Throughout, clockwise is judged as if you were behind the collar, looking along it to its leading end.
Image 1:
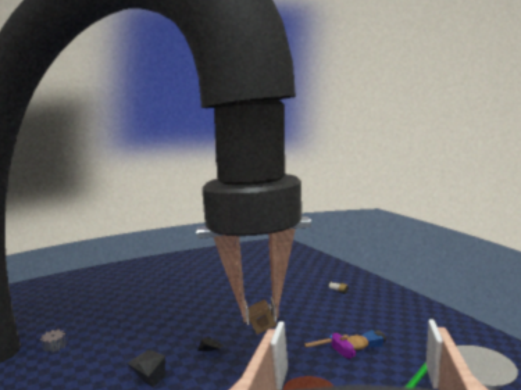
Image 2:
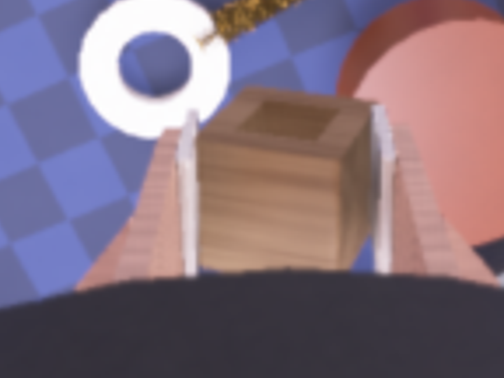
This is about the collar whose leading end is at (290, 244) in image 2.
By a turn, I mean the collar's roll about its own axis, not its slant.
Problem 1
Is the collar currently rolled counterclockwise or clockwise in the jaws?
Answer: clockwise
